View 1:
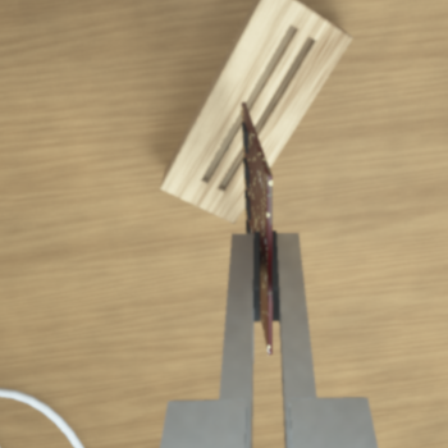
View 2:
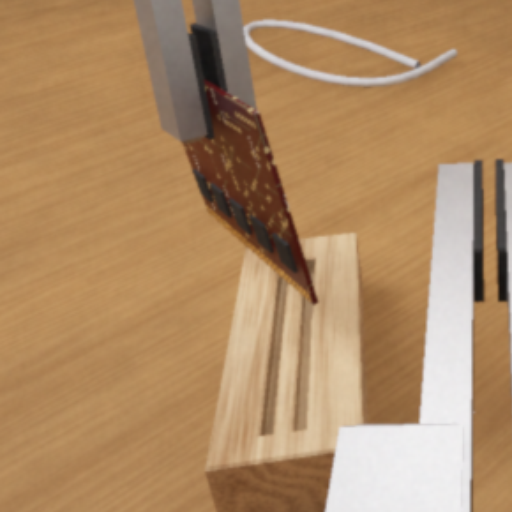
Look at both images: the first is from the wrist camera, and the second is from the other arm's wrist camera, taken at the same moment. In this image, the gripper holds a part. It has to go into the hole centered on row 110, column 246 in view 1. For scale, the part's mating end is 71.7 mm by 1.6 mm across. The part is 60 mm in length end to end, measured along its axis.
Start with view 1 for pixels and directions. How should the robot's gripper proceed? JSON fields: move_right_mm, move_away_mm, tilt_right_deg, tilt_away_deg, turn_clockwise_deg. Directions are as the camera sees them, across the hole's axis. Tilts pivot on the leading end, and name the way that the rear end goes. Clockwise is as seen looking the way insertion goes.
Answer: {"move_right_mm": 2.3, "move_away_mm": -28.1, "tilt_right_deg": -5, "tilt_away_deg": -3, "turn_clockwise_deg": 32}
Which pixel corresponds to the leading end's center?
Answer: (246, 186)
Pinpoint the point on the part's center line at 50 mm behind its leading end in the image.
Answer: (265, 257)
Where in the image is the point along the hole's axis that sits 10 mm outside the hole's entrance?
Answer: (246, 118)
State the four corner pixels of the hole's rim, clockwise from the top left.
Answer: (290, 24), (297, 29), (208, 183), (201, 180)
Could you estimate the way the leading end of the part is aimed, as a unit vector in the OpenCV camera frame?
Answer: [-0.16, -0.55, 0.82]
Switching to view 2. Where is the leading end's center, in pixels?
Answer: (258, 254)
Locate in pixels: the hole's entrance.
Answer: (305, 331)
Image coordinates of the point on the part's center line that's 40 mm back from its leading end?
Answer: (219, 141)
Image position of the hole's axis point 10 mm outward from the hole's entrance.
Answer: (300, 304)
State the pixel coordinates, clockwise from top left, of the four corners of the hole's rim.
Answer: (304, 258), (314, 257), (306, 428), (293, 430)
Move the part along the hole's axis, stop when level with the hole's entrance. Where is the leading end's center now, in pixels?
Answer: (264, 285)
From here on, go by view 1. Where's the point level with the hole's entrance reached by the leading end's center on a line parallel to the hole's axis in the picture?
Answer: (245, 174)
